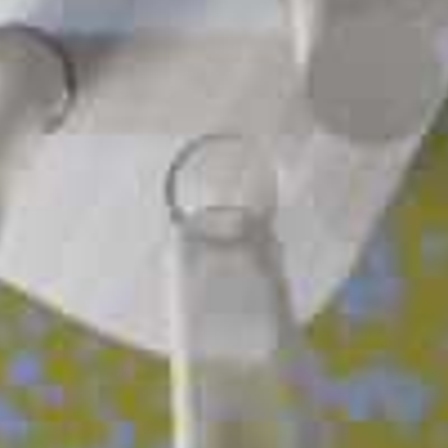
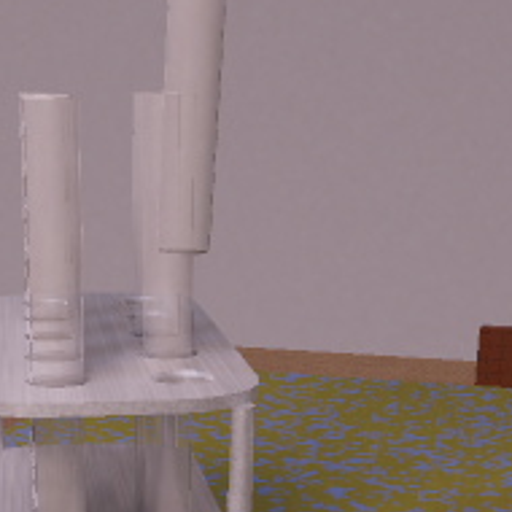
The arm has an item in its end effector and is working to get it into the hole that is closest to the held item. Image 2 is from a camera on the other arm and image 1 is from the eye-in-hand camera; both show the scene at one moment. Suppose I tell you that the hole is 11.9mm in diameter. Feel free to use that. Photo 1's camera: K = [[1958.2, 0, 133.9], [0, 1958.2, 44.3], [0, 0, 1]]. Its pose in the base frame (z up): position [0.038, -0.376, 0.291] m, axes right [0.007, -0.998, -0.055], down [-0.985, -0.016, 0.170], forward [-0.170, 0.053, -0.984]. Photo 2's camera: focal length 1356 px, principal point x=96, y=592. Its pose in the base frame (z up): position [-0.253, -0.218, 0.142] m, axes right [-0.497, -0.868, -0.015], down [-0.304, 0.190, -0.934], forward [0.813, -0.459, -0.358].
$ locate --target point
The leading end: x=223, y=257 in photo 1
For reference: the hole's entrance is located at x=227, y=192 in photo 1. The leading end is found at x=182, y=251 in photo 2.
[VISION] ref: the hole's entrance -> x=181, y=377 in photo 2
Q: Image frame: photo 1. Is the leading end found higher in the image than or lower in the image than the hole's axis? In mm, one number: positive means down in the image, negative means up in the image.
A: 0.0
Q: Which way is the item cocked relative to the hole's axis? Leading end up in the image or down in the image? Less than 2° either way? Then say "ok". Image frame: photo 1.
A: ok
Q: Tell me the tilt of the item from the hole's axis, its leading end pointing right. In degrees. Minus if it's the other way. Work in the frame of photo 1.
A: -3
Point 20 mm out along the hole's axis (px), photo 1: x=225, y=241
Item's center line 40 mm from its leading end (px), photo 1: x=246, y=409
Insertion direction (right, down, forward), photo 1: [0.05, -0.17, 0.98]
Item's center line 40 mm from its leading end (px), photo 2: x=194, y=40
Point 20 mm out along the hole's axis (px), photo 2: x=182, y=281
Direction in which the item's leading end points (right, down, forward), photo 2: [-0.04, 0.94, 0.35]
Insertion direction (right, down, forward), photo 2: [0.02, 0.93, 0.36]
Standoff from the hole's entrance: 26.1 mm
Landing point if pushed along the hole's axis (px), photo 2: x=181, y=377
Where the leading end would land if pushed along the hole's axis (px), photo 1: x=226, y=191
